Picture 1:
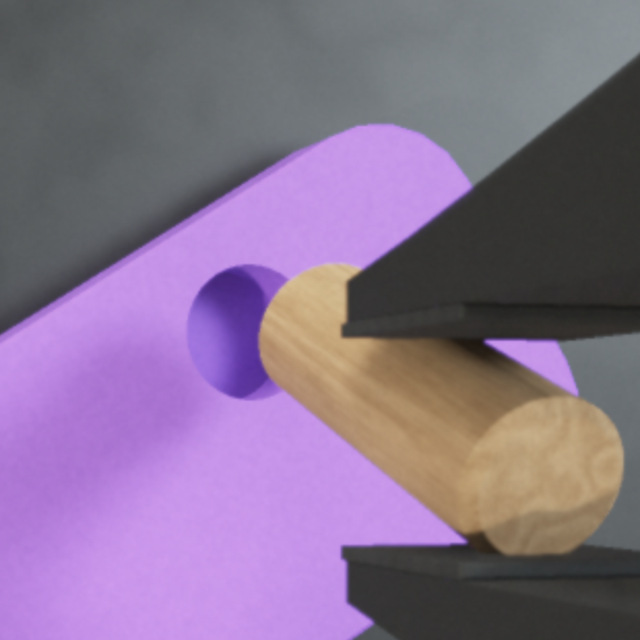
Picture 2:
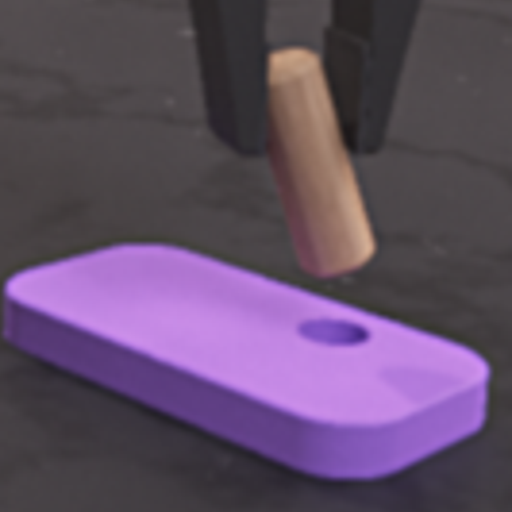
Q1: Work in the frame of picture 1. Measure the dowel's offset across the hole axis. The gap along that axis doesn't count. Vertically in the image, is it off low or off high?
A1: Low

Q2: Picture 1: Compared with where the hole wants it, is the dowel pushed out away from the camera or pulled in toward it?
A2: Pushed out

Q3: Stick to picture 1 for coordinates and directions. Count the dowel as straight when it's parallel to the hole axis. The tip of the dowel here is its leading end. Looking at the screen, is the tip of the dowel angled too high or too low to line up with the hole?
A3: Too high

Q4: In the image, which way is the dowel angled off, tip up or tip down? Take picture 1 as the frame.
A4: Tip up
